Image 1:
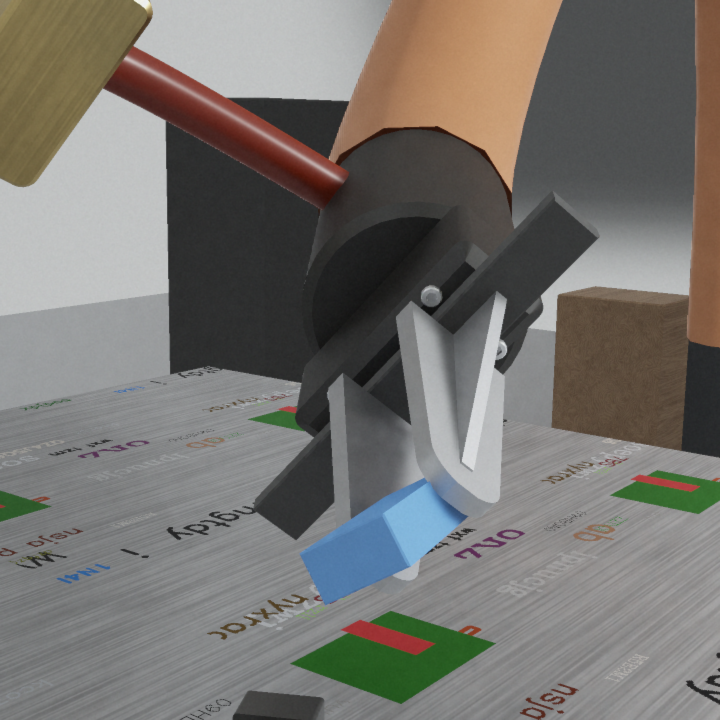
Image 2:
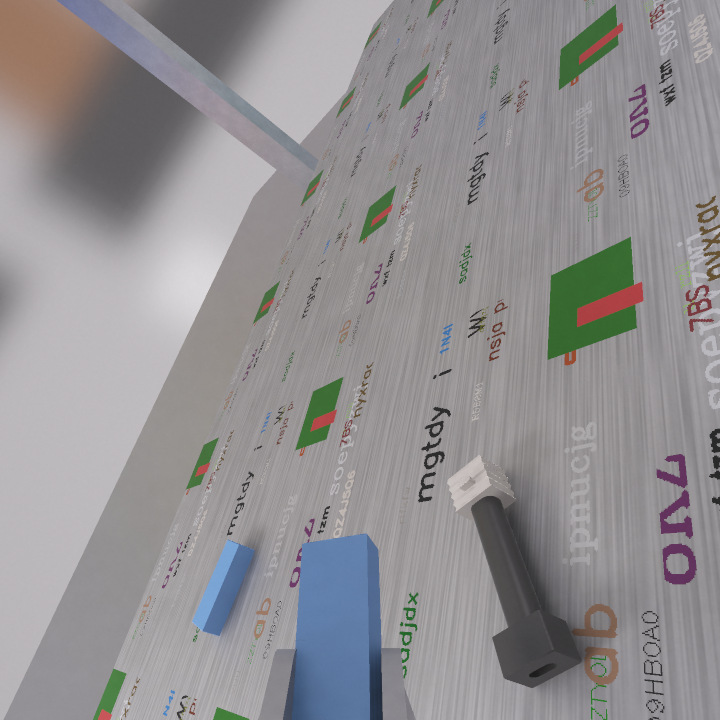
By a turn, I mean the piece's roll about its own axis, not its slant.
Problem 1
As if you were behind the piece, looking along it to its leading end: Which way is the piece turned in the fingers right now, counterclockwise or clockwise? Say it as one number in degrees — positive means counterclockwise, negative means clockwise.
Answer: 17
